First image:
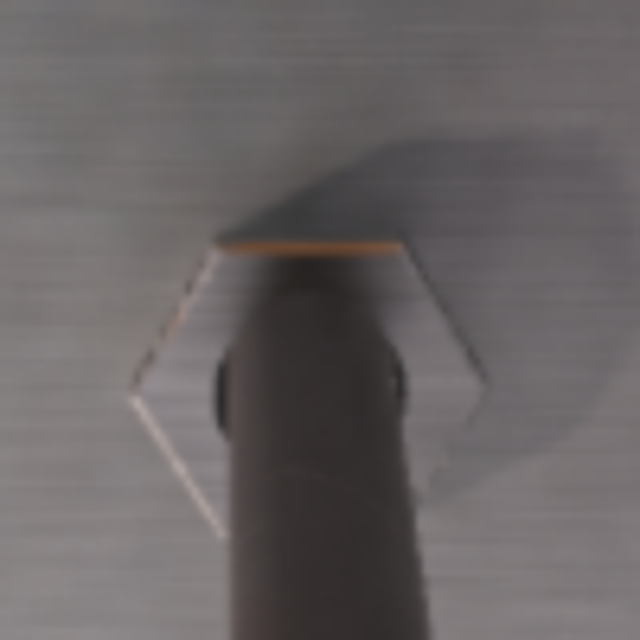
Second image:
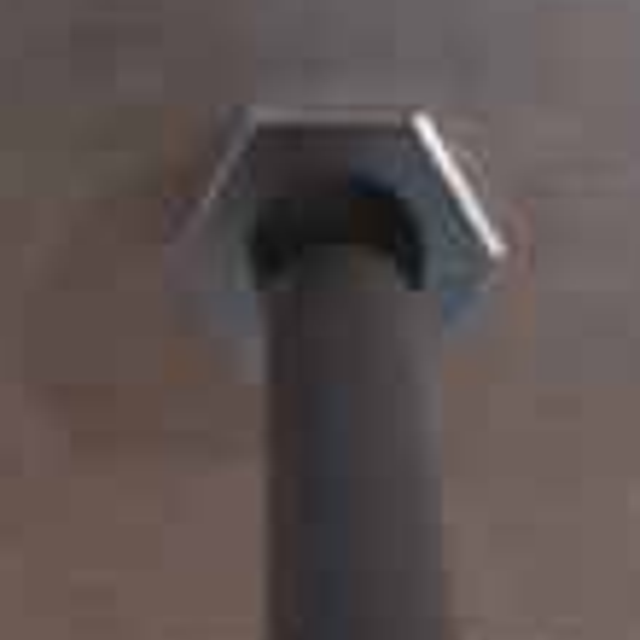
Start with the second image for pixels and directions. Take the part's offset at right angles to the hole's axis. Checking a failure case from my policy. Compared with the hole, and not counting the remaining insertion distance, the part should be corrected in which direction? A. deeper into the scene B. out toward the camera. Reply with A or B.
B
